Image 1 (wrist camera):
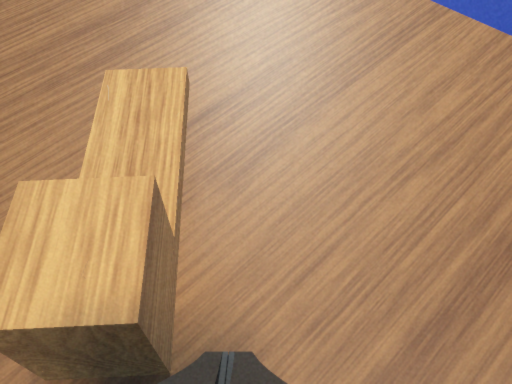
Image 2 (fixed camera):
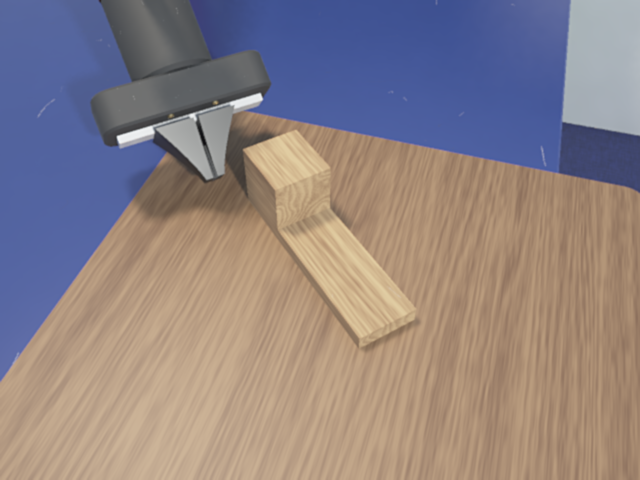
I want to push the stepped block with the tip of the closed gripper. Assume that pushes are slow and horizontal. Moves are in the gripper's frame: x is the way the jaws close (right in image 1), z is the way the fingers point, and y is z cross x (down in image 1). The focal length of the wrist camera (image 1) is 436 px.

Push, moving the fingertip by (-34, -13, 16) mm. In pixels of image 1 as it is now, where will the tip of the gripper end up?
(127, 305)

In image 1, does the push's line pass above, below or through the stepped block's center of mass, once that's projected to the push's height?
Below it

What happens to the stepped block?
It slides, and turns clockwise by about 10° (seen from above).

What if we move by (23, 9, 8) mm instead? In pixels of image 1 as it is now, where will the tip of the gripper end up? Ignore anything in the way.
(303, 380)

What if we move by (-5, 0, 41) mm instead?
(222, 304)

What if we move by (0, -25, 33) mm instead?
(234, 253)
